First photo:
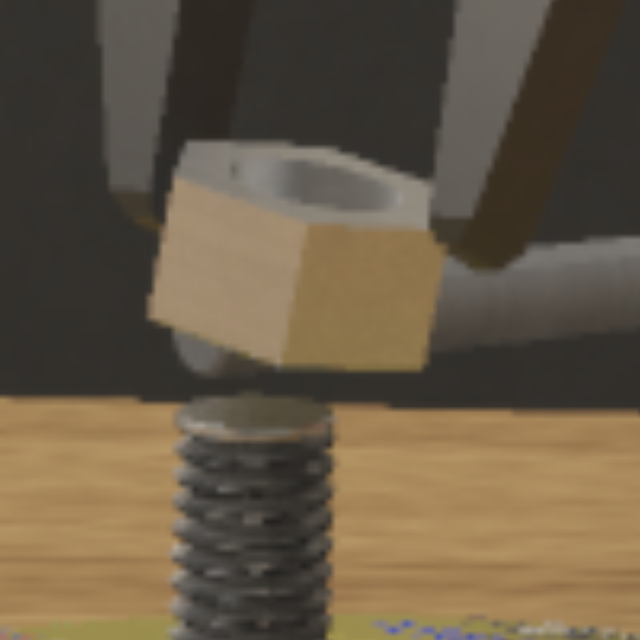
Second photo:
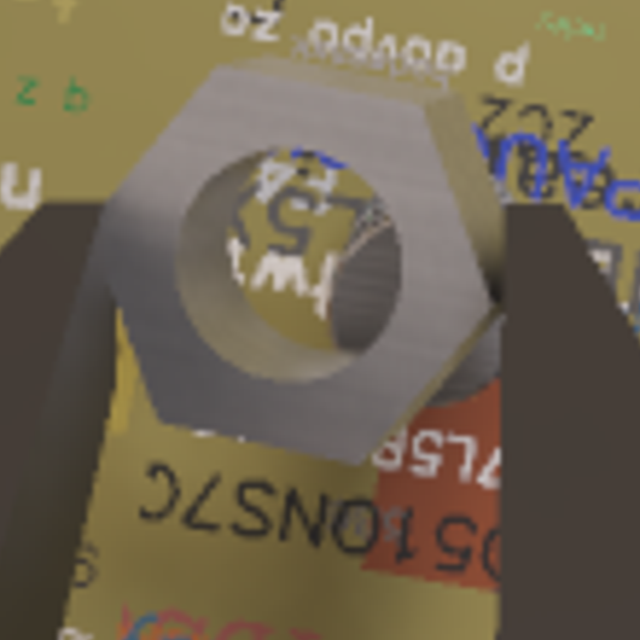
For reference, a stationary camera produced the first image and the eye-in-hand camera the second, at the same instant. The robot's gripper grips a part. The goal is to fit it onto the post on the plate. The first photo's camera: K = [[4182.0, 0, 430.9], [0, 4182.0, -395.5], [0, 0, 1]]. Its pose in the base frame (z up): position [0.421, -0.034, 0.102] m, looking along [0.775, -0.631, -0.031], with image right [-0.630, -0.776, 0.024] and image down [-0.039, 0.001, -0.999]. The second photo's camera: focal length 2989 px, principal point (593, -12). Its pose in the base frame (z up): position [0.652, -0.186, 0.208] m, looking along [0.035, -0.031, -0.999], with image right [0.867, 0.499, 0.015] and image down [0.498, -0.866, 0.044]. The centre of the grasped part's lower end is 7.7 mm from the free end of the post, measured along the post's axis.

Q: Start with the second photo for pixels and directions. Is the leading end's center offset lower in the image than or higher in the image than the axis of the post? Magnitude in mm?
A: higher, 5.1 mm
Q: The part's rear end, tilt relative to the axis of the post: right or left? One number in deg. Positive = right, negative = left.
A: -10
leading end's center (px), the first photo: (289, 324)
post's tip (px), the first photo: (255, 411)
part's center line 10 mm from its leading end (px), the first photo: (315, 186)
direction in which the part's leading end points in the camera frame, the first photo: [-0.19, 0.98, 0.11]
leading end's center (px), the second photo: (336, 242)
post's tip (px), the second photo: (424, 311)
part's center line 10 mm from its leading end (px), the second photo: (289, 264)
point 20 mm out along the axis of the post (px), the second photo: (408, 370)
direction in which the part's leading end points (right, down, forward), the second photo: [0.16, -0.03, 0.99]
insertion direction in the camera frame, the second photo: [-0.01, -0.04, 1.00]
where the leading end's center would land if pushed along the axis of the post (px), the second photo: (345, 225)
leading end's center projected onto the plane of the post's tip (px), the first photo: (286, 433)
